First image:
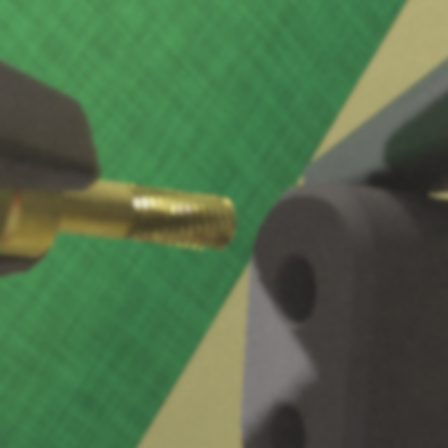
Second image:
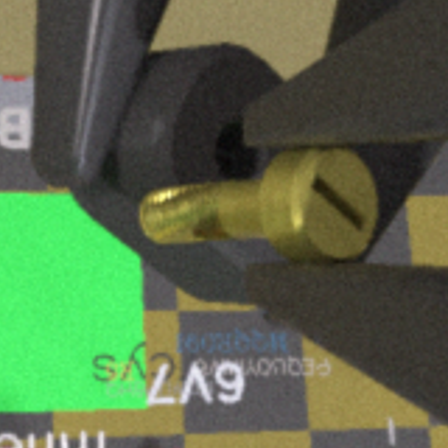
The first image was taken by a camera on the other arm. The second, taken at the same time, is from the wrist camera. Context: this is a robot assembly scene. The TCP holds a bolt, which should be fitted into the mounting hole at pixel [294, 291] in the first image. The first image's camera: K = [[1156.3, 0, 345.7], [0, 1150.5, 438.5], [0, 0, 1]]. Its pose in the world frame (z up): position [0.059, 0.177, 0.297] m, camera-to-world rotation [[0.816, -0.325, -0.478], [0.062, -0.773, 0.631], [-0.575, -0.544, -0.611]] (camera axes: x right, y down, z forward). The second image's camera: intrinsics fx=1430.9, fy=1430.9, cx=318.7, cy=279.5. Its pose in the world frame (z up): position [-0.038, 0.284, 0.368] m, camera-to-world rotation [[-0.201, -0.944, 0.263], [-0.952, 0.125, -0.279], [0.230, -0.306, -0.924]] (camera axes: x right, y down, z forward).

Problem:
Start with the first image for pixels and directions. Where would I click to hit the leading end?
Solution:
(221, 224)
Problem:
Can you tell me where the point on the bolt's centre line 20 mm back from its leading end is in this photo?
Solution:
(21, 197)
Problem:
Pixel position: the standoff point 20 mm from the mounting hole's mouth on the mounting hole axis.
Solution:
(83, 279)
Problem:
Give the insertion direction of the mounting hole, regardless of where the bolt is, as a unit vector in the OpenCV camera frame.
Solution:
[0.79, -0.03, 0.61]
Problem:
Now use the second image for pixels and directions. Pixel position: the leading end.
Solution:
(160, 215)
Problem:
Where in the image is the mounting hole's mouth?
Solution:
(241, 152)
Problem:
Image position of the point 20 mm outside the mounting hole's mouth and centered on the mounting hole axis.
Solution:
(396, 147)
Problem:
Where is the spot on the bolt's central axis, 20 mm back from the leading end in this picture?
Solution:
(315, 204)
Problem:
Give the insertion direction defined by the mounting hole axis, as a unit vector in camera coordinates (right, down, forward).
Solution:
[-0.70, -0.04, 0.72]
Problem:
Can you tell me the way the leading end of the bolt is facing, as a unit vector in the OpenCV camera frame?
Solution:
[-0.69, 0.01, 0.72]
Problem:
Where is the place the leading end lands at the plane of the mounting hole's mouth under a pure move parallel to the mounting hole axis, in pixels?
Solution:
(152, 215)
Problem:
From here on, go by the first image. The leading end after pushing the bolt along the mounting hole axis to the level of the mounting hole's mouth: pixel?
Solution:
(233, 225)
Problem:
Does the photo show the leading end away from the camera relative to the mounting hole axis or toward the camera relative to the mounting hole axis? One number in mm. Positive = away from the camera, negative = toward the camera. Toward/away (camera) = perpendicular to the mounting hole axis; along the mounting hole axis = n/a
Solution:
11
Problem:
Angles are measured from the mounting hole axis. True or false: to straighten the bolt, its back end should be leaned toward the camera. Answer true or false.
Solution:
false
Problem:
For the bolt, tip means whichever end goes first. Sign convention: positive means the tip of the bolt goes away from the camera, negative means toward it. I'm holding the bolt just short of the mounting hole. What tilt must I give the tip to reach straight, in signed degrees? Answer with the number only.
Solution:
-3
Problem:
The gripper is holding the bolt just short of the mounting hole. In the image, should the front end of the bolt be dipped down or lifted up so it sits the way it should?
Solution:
up
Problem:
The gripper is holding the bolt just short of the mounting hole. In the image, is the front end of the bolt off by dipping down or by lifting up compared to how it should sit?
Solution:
down
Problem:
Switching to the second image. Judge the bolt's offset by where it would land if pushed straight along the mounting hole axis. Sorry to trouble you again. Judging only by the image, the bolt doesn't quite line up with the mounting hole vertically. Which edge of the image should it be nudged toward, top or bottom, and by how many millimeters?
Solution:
Top, 6 mm
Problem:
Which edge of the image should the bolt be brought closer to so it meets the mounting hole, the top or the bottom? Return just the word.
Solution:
top
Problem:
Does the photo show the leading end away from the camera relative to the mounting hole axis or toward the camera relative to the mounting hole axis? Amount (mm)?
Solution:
Toward, 11 mm
